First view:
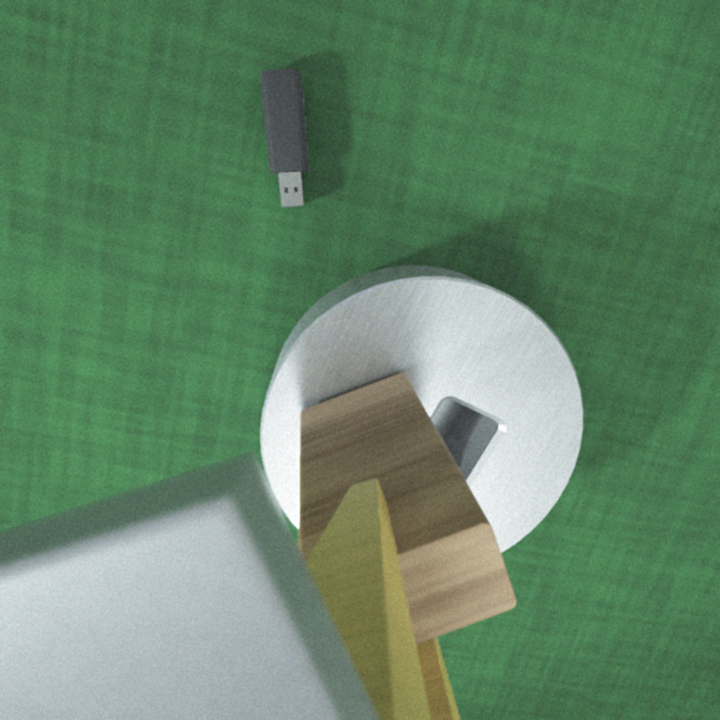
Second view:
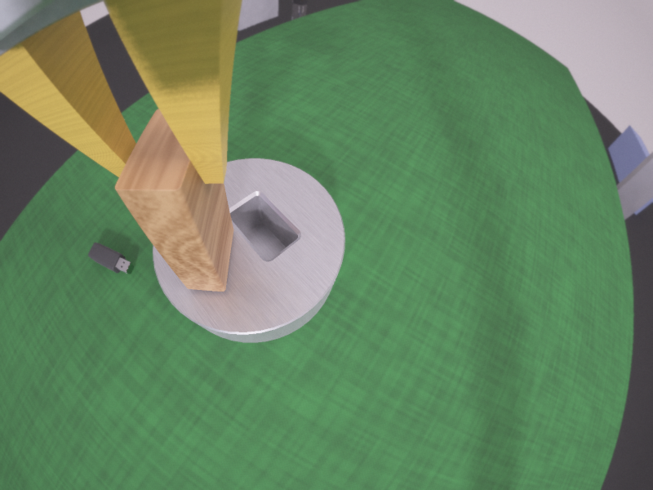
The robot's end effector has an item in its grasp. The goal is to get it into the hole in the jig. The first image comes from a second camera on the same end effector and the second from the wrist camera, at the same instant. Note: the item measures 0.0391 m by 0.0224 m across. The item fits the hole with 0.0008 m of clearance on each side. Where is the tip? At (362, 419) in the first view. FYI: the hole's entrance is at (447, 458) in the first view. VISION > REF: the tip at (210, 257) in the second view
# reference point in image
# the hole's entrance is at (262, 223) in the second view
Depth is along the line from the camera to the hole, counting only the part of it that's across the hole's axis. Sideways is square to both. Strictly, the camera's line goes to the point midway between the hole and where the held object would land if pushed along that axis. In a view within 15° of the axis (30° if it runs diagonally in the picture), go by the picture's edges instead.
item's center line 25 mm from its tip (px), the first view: (371, 454)
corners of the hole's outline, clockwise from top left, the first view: (446, 398), (503, 425), (448, 514), (392, 491)
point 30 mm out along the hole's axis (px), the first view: (469, 503)
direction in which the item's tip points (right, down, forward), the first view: [-0.11, -0.31, 0.94]
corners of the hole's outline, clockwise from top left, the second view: (226, 213), (257, 192), (299, 235), (267, 260)
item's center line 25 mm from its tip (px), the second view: (200, 234)
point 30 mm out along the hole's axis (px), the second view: (257, 193)
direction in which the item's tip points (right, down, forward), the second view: [-0.16, 0.47, 0.87]
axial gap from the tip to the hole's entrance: 2.4 mm
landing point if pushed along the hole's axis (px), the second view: (211, 258)
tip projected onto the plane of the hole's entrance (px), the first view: (361, 416)
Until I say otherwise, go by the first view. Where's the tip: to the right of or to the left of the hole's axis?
left
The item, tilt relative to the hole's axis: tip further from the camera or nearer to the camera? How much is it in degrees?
3 deg nearer
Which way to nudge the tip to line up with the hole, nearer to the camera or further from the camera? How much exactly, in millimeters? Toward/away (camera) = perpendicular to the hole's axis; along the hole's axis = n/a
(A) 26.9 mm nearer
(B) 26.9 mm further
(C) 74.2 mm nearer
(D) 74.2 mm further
B
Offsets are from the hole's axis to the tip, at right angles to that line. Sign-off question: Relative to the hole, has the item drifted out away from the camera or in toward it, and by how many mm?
In toward the camera, 26.9 mm
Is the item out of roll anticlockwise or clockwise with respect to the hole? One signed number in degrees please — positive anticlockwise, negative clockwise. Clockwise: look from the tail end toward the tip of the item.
-43
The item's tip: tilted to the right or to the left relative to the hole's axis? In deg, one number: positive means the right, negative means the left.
-2
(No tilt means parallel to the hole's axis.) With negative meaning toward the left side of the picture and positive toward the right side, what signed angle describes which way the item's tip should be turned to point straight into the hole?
+2°
